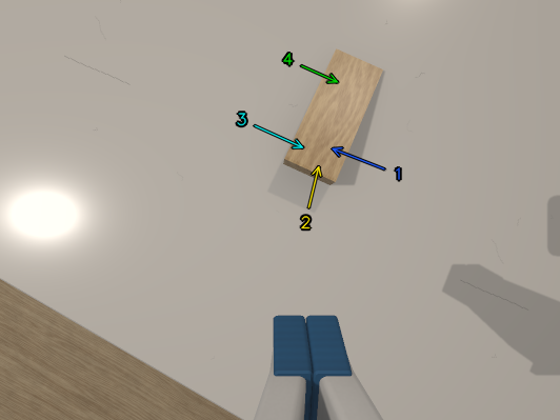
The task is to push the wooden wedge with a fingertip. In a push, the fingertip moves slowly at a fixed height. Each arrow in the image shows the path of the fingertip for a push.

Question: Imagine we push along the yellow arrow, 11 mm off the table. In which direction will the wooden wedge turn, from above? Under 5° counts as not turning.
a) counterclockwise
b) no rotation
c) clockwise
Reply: b
